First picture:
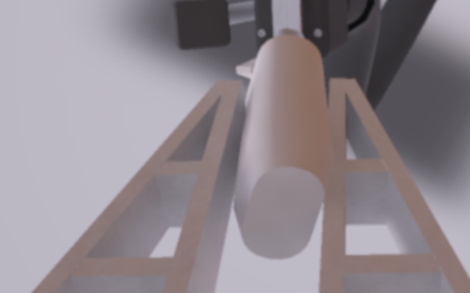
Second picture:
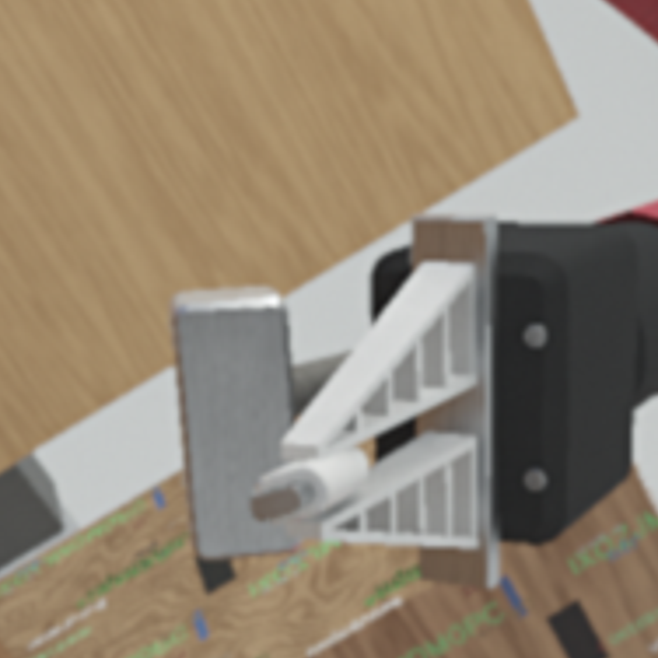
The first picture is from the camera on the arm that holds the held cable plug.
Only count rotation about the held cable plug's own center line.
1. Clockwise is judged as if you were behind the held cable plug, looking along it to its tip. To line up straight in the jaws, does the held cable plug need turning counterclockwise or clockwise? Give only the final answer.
Counterclockwise

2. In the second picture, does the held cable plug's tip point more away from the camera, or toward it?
Toward

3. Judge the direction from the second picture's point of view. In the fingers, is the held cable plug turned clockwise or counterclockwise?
Counterclockwise

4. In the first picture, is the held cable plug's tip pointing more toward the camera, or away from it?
Away

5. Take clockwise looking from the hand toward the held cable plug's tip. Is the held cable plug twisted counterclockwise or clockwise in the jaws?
Clockwise
